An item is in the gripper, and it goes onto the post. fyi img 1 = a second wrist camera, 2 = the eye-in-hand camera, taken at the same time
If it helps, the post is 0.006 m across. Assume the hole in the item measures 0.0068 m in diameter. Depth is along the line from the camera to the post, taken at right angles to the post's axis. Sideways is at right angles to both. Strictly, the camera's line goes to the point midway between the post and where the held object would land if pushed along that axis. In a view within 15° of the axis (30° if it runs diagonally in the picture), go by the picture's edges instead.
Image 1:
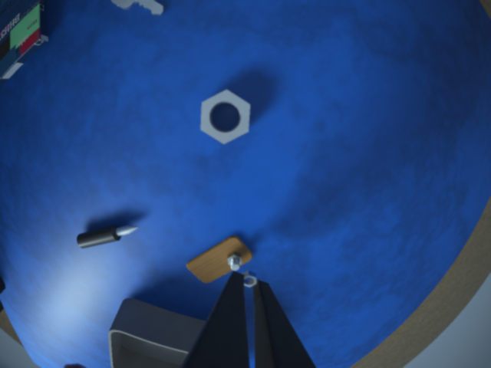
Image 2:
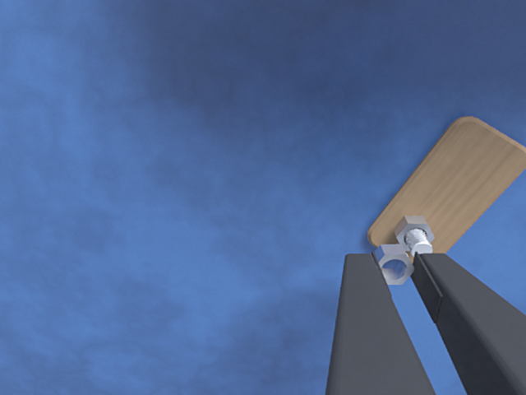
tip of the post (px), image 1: (235, 267)
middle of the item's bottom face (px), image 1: (248, 276)
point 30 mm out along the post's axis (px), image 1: (237, 299)
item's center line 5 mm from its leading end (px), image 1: (249, 281)
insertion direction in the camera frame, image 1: [-0.07, -0.31, 0.95]
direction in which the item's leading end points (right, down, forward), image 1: [-0.01, -0.30, 0.95]
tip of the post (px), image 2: (422, 251)
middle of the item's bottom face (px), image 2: (388, 258)
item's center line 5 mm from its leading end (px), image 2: (393, 269)
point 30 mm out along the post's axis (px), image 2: (460, 331)
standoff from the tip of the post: 4 mm
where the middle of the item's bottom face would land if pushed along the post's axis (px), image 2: (385, 249)
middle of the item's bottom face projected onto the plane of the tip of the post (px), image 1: (248, 272)
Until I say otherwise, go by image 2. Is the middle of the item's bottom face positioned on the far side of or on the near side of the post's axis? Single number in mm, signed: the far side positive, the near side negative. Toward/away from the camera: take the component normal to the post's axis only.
-5
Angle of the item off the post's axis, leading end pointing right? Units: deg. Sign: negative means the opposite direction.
-3
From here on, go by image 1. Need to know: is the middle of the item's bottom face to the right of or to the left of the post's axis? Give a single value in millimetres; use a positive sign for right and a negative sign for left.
9
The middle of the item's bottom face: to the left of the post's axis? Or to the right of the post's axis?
right
